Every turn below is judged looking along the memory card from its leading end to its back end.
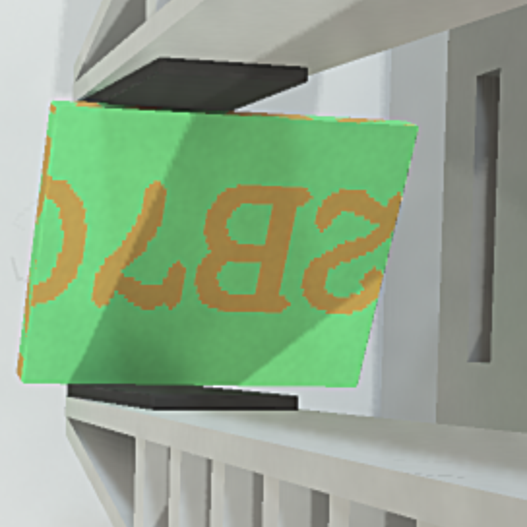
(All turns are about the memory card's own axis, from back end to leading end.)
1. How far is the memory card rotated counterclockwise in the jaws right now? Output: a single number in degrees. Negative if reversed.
21
